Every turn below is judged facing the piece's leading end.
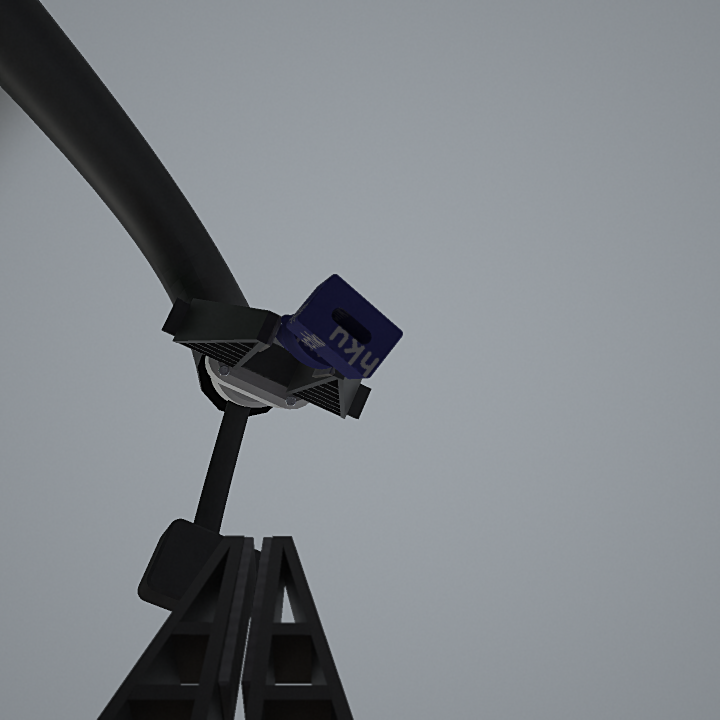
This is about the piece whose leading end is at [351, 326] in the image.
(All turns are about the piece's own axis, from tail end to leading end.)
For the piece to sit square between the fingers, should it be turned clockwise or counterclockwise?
counterclockwise
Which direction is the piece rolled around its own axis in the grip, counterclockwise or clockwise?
clockwise
